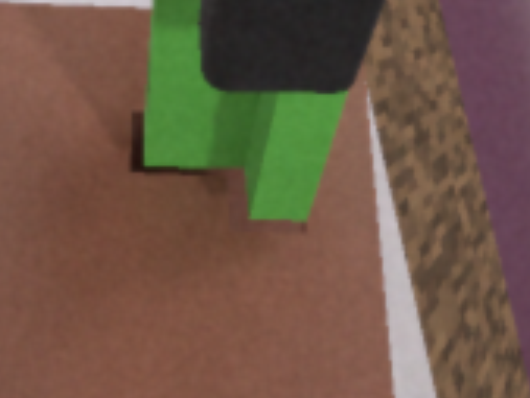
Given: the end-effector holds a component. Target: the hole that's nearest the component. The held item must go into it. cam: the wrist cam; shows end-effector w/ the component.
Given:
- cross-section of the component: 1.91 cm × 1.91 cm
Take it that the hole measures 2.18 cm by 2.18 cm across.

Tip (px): (220,147)
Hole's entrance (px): (215,145)
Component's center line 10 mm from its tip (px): (228,104)
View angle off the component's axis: 31°
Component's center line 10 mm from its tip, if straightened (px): (228,119)
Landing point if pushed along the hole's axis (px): (218,158)
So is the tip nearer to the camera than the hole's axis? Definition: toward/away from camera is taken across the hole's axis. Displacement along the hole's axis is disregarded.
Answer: Yes
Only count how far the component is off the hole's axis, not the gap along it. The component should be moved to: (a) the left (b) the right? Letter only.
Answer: a
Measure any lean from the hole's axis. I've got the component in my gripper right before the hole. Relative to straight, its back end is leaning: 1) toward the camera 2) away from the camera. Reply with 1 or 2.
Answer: 2
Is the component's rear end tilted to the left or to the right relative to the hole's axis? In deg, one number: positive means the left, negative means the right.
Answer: 3
